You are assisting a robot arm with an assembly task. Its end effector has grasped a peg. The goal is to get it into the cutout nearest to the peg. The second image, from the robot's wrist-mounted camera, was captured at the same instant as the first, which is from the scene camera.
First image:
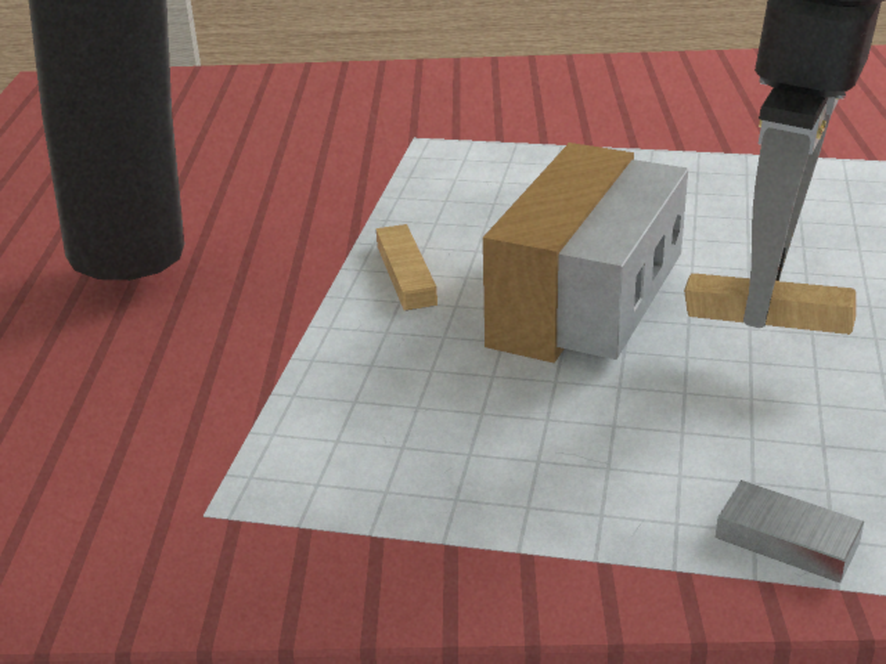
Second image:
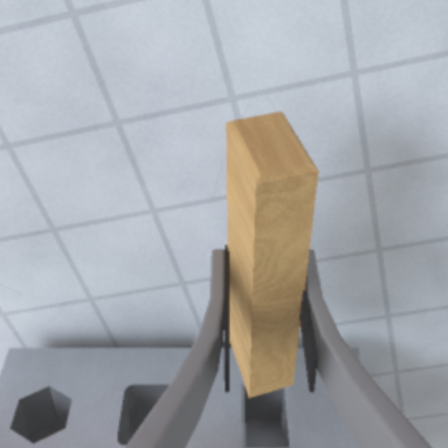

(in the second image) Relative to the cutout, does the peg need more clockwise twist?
Yes.

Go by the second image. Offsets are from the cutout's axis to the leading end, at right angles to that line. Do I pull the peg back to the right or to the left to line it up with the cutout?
right

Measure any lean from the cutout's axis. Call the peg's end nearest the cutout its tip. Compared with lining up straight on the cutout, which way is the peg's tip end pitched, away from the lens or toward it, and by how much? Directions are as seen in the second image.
Away from the lens, 6°

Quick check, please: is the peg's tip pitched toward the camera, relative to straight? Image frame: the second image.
No

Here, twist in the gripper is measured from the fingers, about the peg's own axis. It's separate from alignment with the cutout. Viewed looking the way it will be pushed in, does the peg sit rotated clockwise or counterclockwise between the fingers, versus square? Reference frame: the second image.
counterclockwise

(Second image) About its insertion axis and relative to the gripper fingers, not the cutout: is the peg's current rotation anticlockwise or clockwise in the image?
anticlockwise
